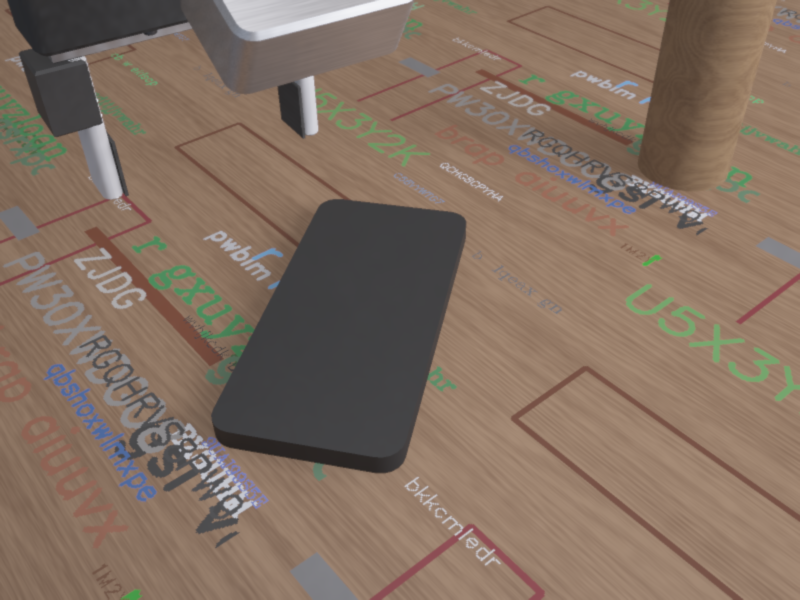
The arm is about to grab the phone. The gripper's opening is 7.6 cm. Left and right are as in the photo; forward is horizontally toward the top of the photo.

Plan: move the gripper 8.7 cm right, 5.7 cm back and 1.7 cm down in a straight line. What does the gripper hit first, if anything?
Nothing
